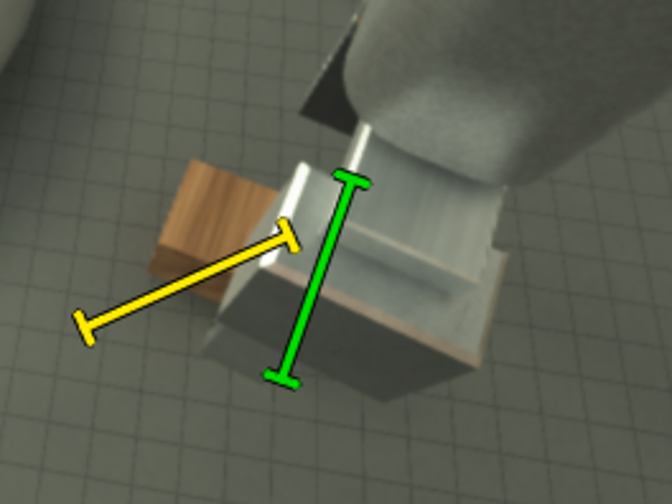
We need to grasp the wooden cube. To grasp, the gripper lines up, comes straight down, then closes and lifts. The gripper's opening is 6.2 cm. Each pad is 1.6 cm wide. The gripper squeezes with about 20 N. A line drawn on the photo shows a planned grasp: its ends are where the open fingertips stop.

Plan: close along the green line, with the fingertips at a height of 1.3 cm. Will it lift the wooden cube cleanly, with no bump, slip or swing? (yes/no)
no
